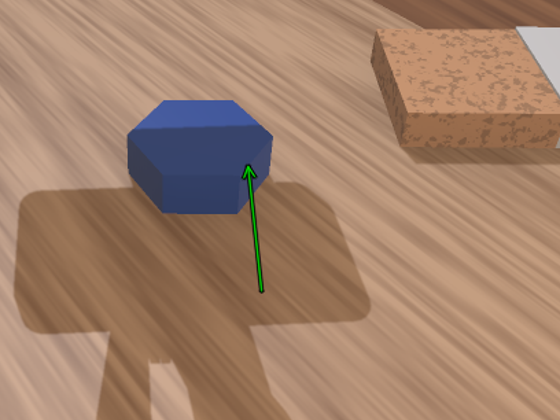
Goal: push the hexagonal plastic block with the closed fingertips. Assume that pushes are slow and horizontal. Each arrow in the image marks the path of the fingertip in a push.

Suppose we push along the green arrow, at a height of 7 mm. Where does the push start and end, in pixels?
From [261, 291] to [248, 166]

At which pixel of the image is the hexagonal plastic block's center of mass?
[199, 154]

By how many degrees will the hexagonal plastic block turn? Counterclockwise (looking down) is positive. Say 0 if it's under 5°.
22
